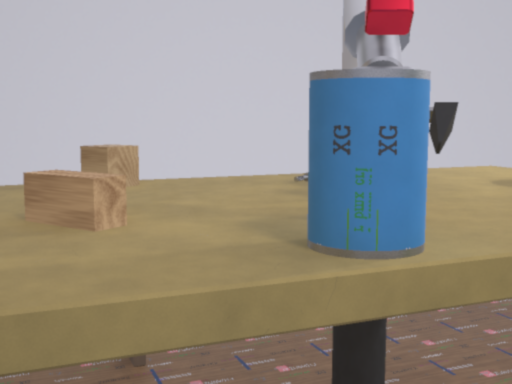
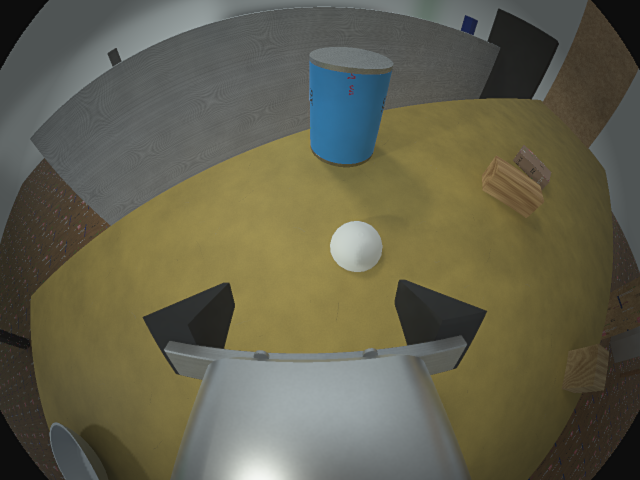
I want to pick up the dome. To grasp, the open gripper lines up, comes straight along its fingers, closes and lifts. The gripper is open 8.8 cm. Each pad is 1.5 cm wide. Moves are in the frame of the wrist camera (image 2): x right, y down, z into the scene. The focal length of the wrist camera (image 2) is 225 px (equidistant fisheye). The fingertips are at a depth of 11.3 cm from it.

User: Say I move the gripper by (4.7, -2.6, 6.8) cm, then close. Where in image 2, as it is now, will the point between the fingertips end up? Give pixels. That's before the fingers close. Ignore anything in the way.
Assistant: (373, 242)

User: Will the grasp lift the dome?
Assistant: Yes.

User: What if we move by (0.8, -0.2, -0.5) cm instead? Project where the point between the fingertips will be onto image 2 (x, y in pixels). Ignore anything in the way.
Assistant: (330, 294)

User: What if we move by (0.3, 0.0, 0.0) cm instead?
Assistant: (320, 295)

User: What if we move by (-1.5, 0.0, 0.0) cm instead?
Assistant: (284, 294)
